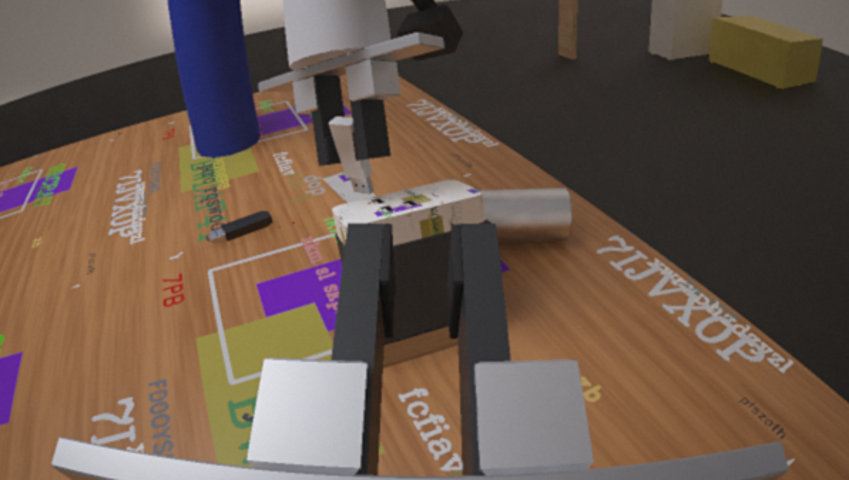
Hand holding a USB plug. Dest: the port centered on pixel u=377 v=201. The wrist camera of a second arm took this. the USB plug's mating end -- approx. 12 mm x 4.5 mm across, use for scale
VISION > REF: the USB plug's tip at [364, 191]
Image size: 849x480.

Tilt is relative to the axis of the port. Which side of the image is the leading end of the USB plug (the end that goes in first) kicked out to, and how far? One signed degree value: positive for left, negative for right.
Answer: -5°
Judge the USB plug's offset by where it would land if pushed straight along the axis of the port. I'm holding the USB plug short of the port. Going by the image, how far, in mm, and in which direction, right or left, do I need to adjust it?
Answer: 6.8 mm, right
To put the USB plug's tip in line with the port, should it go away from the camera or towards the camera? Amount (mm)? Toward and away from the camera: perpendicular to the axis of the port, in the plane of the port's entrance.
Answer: Hard to tell from this view: somewhere between 17.0 mm towards and 2.0 mm towards. A closer look or another angle would help.
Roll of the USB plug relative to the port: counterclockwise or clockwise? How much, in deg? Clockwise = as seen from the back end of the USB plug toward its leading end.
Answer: Can't tell exactly from this view: probably between 29° counterclockwise and 62° counterclockwise. A closer look or another angle would help.
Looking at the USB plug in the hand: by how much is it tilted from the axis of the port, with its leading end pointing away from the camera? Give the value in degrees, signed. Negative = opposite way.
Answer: 20
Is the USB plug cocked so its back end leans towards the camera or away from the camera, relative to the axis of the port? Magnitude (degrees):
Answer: 20° towards
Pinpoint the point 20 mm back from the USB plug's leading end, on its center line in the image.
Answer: [355, 163]
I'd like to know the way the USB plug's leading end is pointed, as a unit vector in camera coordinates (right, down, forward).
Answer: [0.20, 0.78, 0.60]
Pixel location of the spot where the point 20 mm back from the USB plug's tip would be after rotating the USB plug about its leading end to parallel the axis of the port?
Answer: [358, 158]
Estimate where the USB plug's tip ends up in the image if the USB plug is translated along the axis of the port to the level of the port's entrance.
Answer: [365, 200]
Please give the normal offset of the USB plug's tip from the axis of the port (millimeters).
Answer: 11.2
